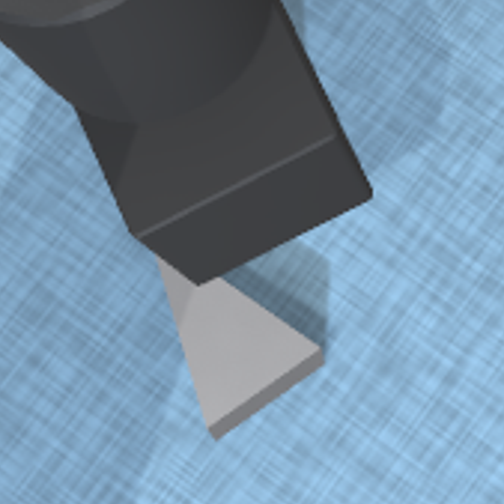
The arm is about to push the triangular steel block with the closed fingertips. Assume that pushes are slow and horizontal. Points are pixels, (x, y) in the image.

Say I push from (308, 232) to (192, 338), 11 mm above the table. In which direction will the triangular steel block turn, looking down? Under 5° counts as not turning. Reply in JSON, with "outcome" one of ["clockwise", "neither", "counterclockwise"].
{"outcome": "counterclockwise"}
